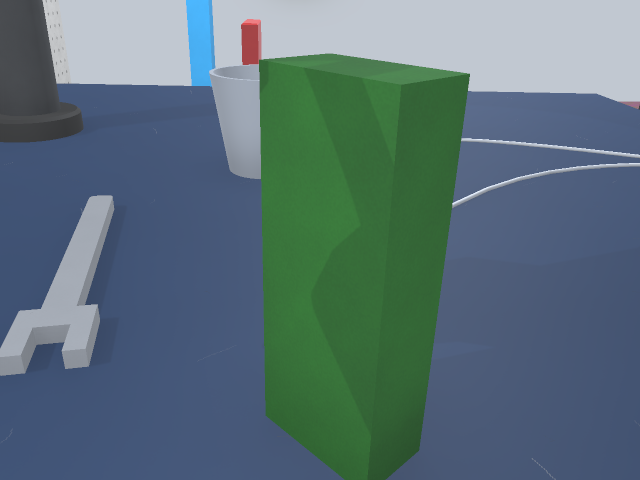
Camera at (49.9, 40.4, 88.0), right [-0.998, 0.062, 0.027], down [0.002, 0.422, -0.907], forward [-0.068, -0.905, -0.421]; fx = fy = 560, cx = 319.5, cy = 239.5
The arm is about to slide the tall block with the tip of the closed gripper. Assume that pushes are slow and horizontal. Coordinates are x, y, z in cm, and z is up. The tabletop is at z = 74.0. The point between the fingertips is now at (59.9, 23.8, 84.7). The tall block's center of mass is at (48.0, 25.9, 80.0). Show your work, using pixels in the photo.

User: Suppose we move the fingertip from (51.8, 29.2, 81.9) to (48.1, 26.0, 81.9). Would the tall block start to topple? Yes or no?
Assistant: Center of mass: (348, 277)
Path: (197, 278) to (347, 221)
The push is 7.9 cm up, and the edge of the base is 1.3 cm past the center of mass.
Tipping takes table friction over about 0.2, and most tables have more.
Answer: Yes
